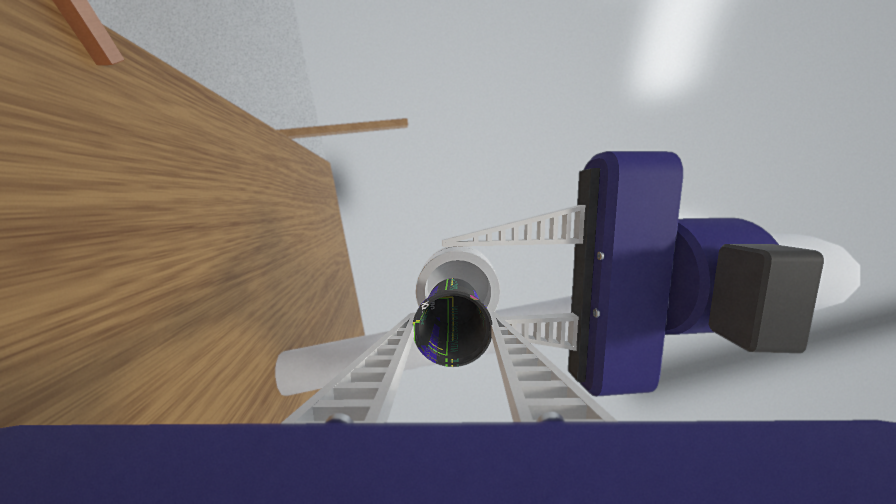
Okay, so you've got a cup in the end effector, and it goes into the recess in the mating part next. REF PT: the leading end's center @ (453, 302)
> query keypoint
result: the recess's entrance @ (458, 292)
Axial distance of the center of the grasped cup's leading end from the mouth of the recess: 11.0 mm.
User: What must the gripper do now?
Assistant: It's lined up and straight, so guide it straight in.
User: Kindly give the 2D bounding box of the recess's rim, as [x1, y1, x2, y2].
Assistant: [425, 260, 490, 323]
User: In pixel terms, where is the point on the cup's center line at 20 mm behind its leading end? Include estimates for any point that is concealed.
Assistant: (453, 317)
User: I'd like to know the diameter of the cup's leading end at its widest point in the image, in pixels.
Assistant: 50
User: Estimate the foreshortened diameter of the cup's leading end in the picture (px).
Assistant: 48
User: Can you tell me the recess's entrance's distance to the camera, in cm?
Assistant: 16.8 cm
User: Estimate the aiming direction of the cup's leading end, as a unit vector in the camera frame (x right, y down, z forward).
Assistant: [0.01, -0.18, 0.98]
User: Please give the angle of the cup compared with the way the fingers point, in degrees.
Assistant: 1
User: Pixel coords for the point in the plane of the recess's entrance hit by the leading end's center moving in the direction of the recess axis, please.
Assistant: (453, 296)
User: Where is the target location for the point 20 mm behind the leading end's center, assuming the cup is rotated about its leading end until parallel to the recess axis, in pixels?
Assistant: (453, 317)
